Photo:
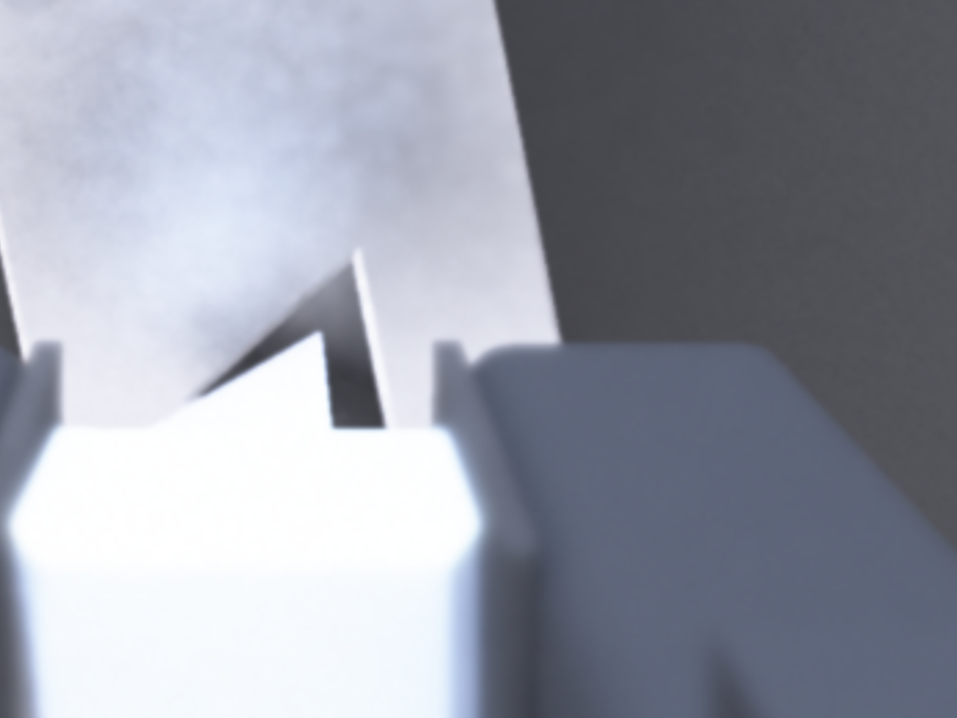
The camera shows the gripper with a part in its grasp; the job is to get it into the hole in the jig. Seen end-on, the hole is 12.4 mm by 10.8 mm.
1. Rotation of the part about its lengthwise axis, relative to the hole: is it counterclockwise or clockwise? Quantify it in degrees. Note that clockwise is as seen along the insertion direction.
12 deg clockwise
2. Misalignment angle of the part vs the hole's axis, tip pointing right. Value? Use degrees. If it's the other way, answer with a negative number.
1
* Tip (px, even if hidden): (261, 431)
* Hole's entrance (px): (314, 374)
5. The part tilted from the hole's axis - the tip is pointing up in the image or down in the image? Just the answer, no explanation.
Down
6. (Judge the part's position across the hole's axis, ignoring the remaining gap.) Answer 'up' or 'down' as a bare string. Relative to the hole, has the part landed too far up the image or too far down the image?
down
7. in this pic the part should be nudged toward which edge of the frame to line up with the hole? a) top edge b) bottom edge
a
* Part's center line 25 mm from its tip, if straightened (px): (264, 550)
